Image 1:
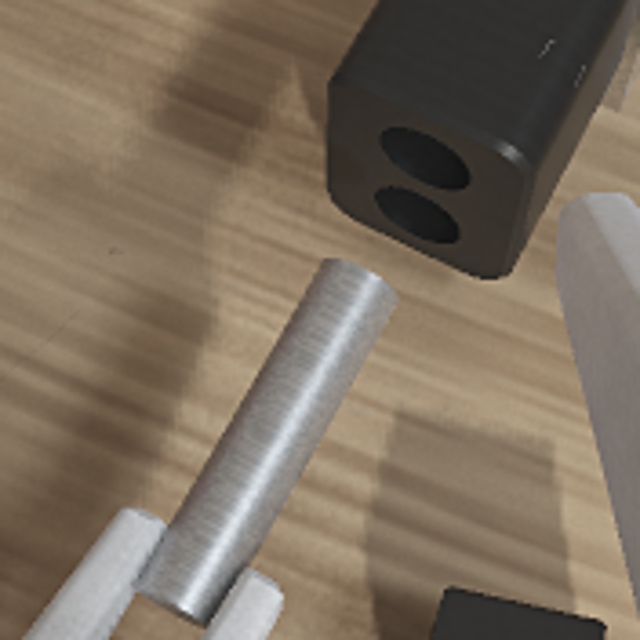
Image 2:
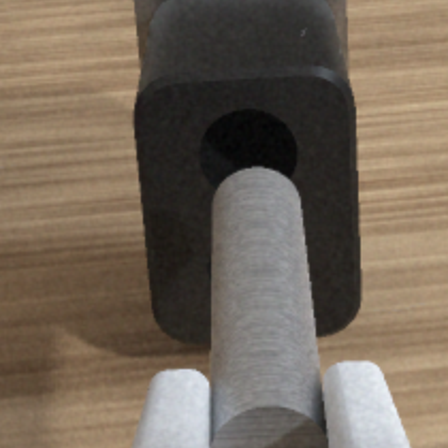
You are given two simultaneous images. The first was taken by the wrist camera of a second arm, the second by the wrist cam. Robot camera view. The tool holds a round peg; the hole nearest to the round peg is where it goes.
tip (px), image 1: (360, 281)
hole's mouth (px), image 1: (425, 159)
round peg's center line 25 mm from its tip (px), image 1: (283, 417)
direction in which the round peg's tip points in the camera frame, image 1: [0.48, -0.76, 0.44]
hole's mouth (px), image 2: (248, 155)
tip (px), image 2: (256, 207)
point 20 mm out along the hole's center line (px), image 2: (250, 204)
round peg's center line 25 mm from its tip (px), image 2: (261, 295)
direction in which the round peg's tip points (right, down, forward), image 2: [-0.04, -0.43, 0.90]
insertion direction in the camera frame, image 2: [-0.03, -0.37, 0.93]
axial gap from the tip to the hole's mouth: 24.7 mm
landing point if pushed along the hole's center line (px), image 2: (254, 146)
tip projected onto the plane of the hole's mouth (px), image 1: (431, 157)
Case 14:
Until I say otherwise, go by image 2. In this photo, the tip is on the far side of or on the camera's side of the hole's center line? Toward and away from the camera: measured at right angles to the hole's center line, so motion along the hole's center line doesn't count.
camera's side
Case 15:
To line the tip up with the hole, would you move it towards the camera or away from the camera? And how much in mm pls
1.6 mm away
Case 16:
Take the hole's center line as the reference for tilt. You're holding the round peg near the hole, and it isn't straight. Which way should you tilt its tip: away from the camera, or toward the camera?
away
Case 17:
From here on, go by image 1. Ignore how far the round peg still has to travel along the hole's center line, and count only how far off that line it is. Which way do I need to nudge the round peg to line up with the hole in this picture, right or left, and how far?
Left, 0.7 mm
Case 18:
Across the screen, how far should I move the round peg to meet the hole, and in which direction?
0.7 mm to the left
